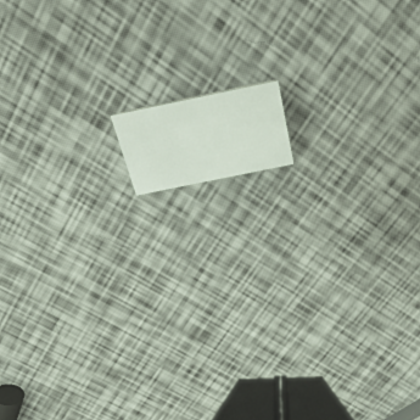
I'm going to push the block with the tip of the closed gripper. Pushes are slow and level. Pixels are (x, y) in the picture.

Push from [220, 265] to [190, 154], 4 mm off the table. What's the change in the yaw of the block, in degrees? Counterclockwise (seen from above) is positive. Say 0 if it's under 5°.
-11
